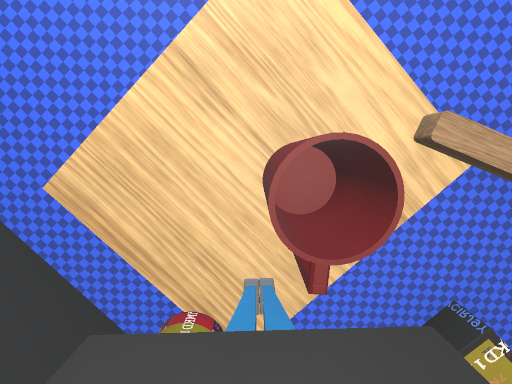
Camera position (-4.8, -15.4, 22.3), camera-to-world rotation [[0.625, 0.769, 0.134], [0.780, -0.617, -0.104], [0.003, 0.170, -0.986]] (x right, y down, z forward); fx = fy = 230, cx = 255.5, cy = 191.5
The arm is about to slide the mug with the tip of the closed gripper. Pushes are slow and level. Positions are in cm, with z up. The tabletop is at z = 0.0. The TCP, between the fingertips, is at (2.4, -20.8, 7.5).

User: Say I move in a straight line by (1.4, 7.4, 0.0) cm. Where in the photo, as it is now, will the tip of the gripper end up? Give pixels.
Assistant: (356, 235)

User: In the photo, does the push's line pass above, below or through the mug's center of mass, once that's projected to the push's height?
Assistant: Below it

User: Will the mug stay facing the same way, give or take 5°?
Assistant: No

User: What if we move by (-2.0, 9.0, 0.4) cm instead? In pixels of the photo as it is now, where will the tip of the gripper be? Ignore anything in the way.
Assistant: (350, 182)

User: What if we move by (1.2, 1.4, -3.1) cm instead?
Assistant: (280, 264)

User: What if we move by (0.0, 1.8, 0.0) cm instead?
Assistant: (279, 268)
